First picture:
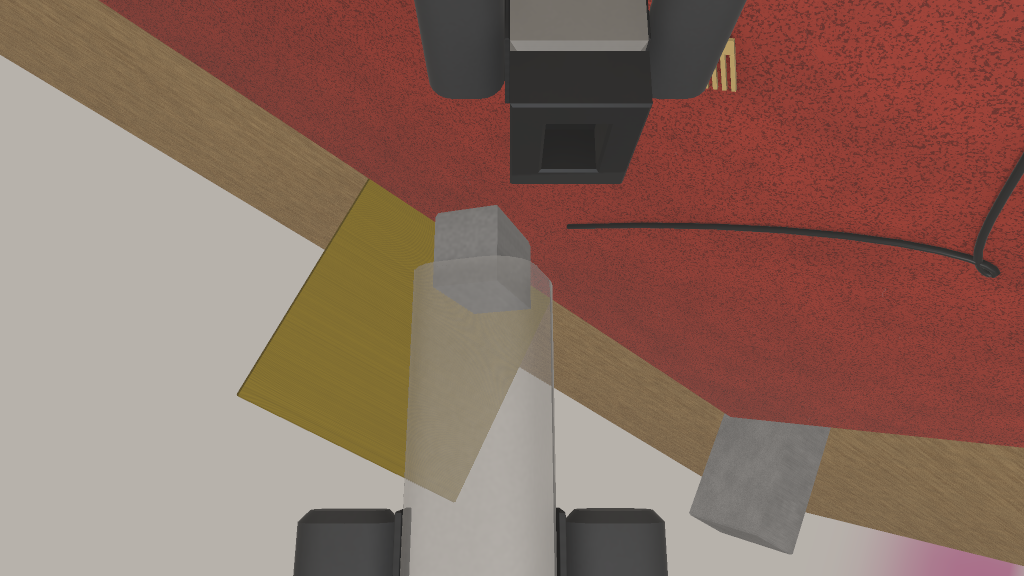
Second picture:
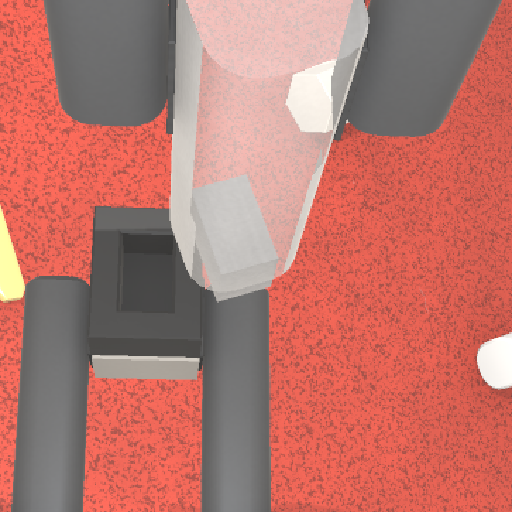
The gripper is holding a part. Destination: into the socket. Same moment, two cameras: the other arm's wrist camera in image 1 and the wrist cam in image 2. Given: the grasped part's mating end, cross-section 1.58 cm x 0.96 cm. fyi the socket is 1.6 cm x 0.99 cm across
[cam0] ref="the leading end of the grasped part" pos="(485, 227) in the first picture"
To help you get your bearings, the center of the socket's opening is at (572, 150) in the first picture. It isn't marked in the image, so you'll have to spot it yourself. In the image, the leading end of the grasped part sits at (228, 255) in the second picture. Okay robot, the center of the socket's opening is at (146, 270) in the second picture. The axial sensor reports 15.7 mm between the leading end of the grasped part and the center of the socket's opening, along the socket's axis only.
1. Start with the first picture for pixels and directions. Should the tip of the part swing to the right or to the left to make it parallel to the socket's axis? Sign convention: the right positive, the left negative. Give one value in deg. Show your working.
Tip at (485, 227)
30 mm back along its center line: (482, 424)
If it were straight, that would be at (483, 425)
The difference has a component of 0.3 px to the left
At about 7.04 px/mm, that's 0.3 / 7.04 = 0.0 mm
Its rear end leans asin(0.0 / 30) = 0° that way
Answer: 0

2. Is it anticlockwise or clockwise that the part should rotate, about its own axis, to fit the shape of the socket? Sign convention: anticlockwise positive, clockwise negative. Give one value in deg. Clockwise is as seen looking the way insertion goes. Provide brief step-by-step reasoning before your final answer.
Across its tip, its midline runs from (458, 231) to (513, 224)
Matched to the socket, that would run from (456, 227) to (515, 227)
So it's rolled about 19° anticlockwise
Answer: -19

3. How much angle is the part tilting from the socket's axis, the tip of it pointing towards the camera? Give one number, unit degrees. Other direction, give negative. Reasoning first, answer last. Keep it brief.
If it were straight, the part would be seen about 69° from end-on
It's seen about 68° from end-on
Its rear end leans 69 - 68 = 1° nearer to the camera, so its tip points further from the camera
Answer: -1

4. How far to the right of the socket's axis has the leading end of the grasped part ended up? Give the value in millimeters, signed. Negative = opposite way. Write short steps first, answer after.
Tip at (485, 227), socket at (572, 150)
Gap along the axis ≈ 15.7 mm
Pushed straight in, it lands at (486, 136)
Its miss has a component of 86.1 px to the left
Scale that way ≈ 6.08 px/mm
Offset = 86.1 / 6.08 = 14.2 mm
Answer: -14.2

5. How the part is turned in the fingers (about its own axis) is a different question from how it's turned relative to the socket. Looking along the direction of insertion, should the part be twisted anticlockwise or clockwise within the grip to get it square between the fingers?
clockwise

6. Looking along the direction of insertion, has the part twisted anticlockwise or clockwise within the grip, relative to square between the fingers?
anticlockwise

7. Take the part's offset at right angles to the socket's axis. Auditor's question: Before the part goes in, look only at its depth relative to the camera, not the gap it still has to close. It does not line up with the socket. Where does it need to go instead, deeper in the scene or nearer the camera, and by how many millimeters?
Deeper in the scene, 5.1 mm

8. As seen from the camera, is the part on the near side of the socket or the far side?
near
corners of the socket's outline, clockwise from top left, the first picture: (546, 125), (609, 125), (596, 171), (541, 171)
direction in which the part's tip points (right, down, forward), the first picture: [0.00, -0.96, 0.29]
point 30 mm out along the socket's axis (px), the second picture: (144, 184)
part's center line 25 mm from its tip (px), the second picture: (241, 178)
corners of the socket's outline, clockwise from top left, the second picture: (122, 232), (173, 233), (172, 310), (119, 309)
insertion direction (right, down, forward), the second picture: [-0.05, 0.31, 0.95]
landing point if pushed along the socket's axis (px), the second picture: (222, 294)
